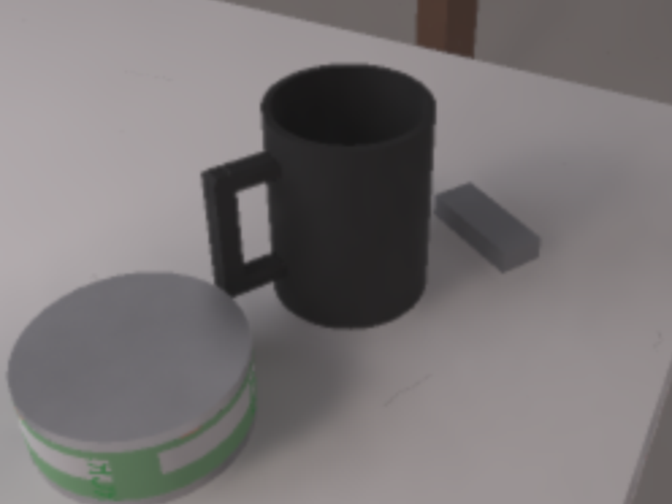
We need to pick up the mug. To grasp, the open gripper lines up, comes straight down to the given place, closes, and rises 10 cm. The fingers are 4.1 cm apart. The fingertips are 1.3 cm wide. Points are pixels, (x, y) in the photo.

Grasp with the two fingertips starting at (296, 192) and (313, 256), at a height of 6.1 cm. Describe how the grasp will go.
A finger hits the mug on the way in.
